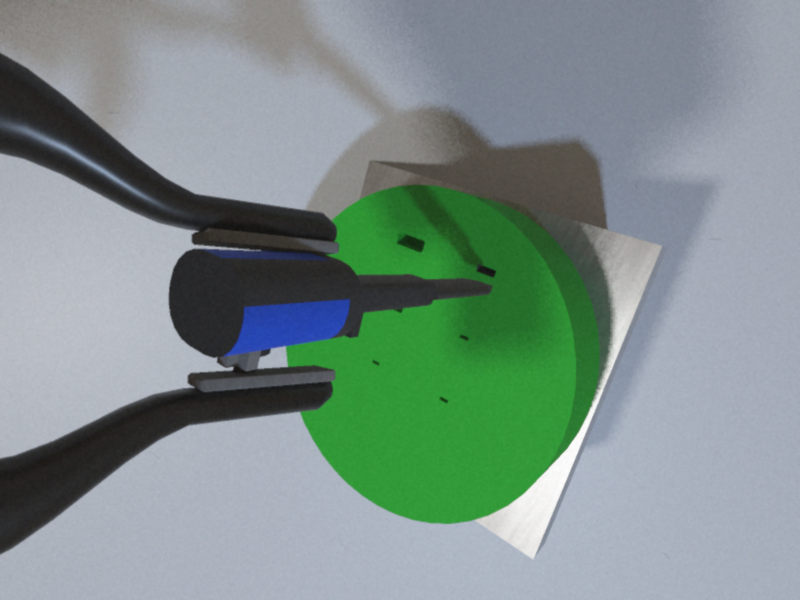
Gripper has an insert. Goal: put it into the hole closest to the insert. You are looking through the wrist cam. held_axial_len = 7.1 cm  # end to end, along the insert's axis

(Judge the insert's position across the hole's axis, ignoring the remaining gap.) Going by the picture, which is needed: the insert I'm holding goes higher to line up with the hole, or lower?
higher
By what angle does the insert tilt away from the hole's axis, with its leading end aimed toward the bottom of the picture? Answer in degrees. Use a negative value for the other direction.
0
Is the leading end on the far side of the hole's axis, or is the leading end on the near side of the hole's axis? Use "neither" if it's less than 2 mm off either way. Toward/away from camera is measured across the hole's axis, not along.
neither
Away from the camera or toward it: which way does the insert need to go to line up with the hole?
away
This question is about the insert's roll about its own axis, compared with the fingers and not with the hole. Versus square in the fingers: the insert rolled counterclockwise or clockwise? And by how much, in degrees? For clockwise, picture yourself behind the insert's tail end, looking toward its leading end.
Clockwise, 17°
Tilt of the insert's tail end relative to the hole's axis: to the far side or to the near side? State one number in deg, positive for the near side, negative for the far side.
0
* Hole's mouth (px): (486, 270)
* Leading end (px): (483, 285)
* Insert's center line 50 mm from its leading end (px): (335, 294)
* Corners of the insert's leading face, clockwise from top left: (475, 279), (493, 285), (491, 292), (473, 286)
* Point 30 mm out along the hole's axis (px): (418, 271)
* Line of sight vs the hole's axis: 24°
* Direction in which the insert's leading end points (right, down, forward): [0.55, -0.05, 0.83]
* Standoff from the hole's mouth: 4.8 mm
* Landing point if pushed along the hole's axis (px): (492, 285)
